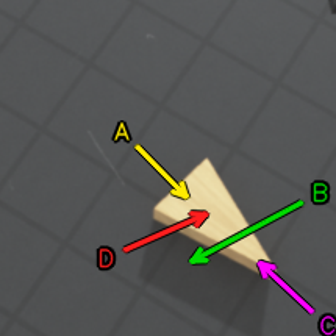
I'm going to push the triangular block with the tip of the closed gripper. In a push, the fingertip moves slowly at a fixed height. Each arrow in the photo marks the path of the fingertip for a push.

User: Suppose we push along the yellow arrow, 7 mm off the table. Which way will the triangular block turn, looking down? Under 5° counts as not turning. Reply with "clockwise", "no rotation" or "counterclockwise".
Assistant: no rotation
